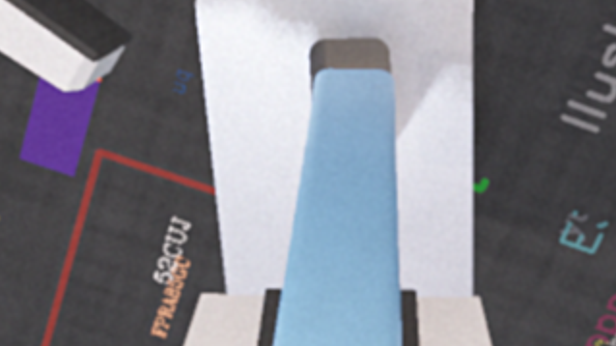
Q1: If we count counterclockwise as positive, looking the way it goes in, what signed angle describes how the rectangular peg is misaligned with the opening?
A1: -3°
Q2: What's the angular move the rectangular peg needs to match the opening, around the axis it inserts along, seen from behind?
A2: 3 degrees counterclockwise
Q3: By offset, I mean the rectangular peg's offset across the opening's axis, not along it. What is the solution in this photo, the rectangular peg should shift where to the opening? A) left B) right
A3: A
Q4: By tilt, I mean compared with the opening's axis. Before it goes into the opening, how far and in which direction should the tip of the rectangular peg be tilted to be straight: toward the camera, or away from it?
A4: 2° toward the camera
